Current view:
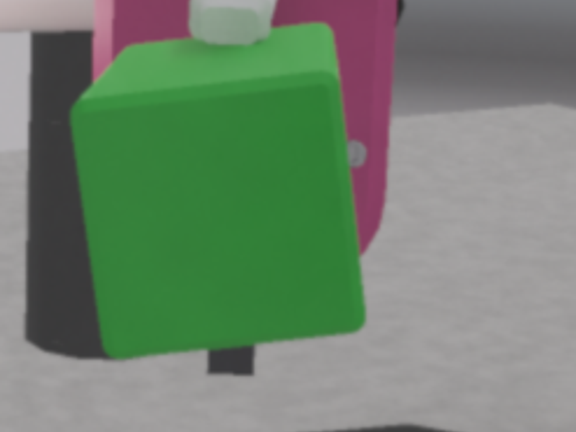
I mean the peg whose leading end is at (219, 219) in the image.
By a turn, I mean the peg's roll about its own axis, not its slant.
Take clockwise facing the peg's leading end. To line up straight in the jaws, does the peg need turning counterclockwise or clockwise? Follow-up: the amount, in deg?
clockwise, 9 degrees
